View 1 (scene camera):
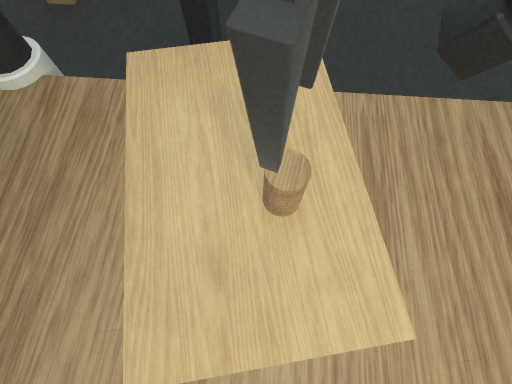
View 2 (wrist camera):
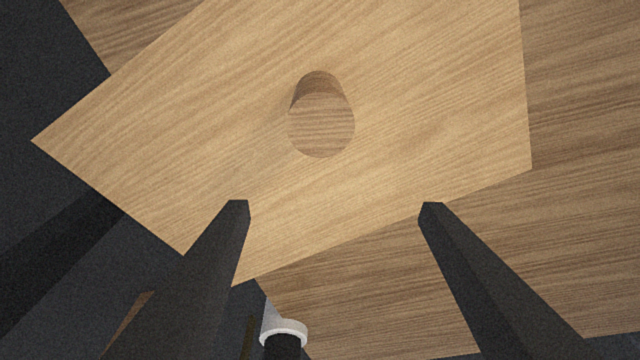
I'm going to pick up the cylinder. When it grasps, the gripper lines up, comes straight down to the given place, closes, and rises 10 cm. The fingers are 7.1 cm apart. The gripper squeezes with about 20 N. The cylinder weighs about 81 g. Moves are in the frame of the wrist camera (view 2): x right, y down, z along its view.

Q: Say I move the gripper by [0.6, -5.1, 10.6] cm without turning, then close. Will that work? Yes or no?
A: No
